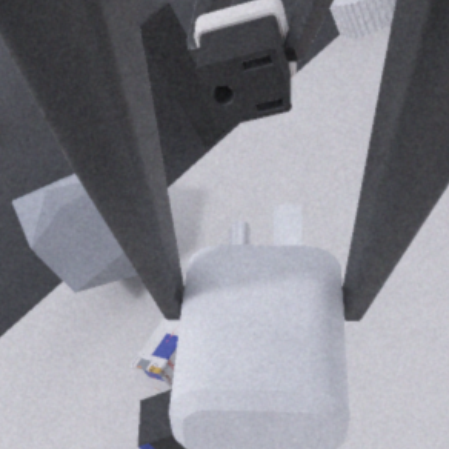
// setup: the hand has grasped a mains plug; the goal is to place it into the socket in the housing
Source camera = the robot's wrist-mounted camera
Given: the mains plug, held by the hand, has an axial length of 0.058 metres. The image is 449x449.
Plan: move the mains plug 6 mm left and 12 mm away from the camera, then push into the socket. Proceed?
Not yet. That move goes the wrong way. Roll the mains plug 15.0 degrees counterclockwise, as seen from its back end. Move the mains plug 6 mm left and 12 mm towards the camera. Then push it straight in.
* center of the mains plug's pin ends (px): [265, 227]
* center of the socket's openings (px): [244, 90]
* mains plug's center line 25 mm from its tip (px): [262, 306]
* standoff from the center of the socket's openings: 39 mm
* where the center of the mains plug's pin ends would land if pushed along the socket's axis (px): [266, 129]
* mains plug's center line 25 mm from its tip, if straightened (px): [264, 306]
